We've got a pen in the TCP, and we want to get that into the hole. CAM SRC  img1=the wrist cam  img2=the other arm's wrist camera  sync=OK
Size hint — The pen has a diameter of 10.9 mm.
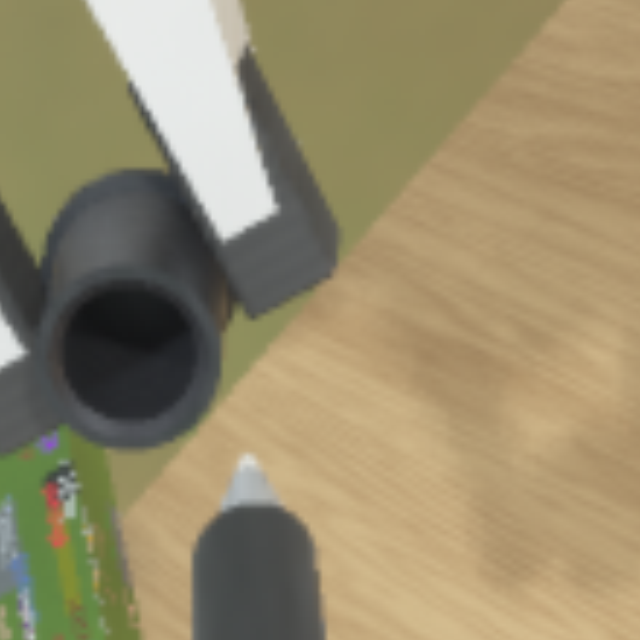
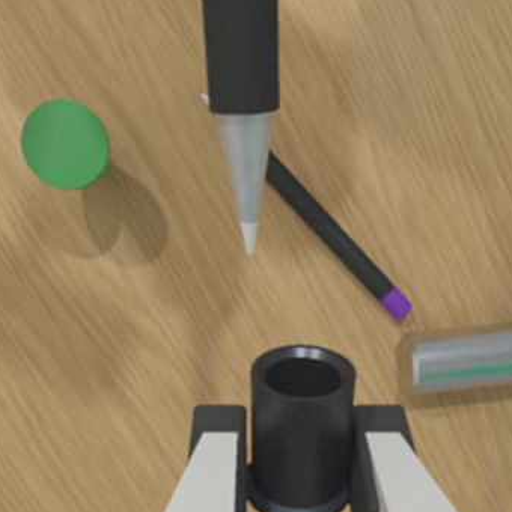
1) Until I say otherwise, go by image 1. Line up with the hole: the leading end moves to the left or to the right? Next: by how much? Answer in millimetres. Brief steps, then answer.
Leading end at (247, 459), hole at (128, 359)
Gap along the axis ≈ 19.0 mm
Pushed straight in, it lands at (250, 387)
Its miss has a component of 124.1 px to the right
Scale that way ≈ 9.91 px/mm
Offset = 124.1 / 9.91 = 12.5 mm
Final answer: 12.5 mm left
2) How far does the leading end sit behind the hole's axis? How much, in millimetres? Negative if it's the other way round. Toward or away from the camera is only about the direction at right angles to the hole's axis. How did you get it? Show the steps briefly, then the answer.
Image 1: leading end at (247, 459), hole at (128, 359)
Image 2: leading end at (250, 253), hole at (303, 371)
Let g be the gap along the axis, d the offset away from image 1's camera, and s the offset to the right in image 1
s ≈ 12.5 mm
In image 1 it looks 7.0 mm out along the axis: 0.34 g + 0.94 d - 0.07 s = 7.0
In image 2 it looks 20.0 mm out along the axis: 0.84 g + 0.47 d + 0.27 s = 20.0
Solving: g = 18.9 mm, d = 1.5 mm
Final answer: 1.5
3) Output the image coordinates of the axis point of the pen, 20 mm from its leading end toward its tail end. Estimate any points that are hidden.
(253, 546)
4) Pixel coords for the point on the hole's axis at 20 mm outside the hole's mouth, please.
(117, 434)
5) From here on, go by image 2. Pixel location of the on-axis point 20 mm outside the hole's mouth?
(308, 267)
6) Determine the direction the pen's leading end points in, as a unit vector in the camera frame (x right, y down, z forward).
[0.03, 0.85, 0.53]
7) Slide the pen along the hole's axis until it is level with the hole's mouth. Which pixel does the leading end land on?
(250, 347)
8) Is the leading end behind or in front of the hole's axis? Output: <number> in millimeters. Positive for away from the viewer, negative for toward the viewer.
8.0
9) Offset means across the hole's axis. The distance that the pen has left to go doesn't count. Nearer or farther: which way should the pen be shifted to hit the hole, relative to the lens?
Nearer
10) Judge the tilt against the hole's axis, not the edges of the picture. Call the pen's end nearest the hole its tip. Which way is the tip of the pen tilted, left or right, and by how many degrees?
Right, 2 degrees
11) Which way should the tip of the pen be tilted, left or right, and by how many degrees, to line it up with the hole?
Left, 2 degrees
